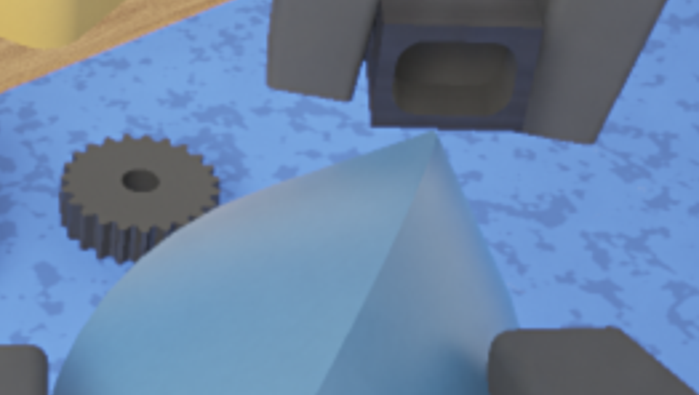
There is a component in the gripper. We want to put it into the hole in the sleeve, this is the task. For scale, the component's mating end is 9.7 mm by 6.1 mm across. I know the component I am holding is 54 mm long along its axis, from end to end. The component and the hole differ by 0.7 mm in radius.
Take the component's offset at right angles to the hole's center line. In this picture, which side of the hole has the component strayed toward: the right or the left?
It has strayed toward the left.
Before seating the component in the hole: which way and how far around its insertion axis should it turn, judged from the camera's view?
clockwise 31°
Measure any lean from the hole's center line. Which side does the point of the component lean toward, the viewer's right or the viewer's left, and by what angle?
The viewer's right, 15°
